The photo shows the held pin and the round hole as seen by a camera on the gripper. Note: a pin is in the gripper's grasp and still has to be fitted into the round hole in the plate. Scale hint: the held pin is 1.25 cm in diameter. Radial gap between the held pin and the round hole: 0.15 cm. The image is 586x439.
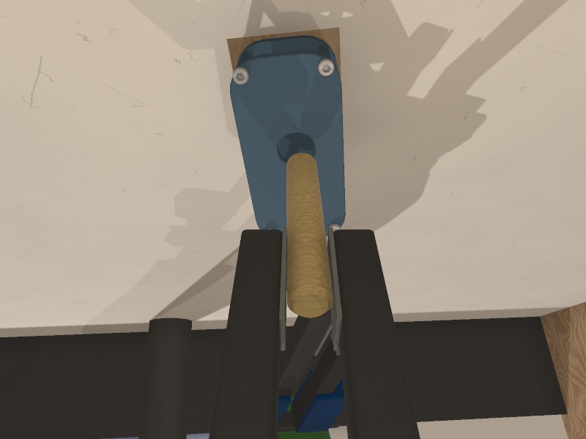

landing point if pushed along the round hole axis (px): [301, 158]
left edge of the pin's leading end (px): [290, 164]
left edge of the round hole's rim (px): [277, 150]

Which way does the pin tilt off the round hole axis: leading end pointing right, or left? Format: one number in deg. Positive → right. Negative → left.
-1

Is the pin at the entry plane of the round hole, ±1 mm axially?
no
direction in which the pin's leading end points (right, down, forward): [-0.02, -0.60, 0.80]
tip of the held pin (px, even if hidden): [301, 164]
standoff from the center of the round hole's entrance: 4.9 mm

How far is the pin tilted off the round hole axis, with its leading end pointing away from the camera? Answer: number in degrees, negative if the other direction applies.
2

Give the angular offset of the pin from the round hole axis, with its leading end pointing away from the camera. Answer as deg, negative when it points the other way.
2
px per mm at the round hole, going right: 2.4
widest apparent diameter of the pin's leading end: 23 px
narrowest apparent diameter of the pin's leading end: 20 px

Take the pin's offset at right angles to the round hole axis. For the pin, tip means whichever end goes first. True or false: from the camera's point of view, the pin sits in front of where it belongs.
False

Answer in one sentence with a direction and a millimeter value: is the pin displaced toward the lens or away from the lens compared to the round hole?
It is displaced 4.0 mm away from the lens.
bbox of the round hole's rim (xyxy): [277, 133, 315, 166]
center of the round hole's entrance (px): [296, 150]
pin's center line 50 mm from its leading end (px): [306, 244]
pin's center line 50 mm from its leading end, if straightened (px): [303, 248]
